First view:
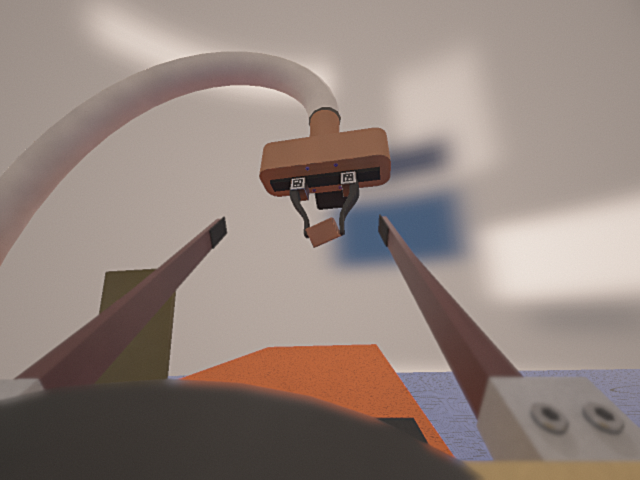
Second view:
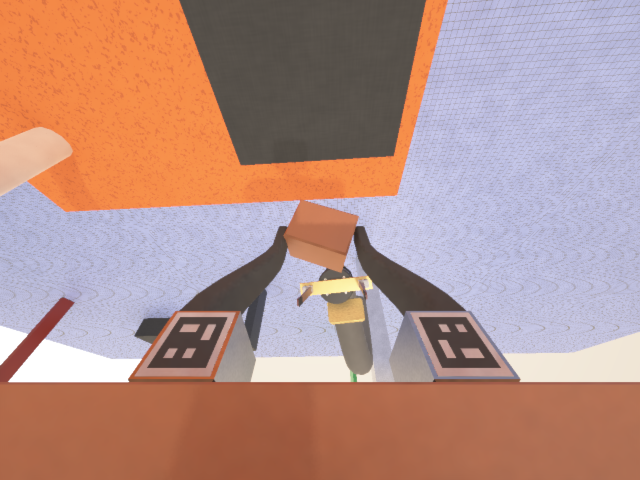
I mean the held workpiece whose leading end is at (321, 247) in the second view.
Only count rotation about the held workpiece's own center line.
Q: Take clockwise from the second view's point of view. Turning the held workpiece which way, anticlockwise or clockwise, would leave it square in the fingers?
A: anticlockwise
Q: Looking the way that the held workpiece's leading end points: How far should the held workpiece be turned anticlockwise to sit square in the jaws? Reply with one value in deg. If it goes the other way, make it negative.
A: 19
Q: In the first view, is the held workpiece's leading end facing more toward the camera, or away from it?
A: toward
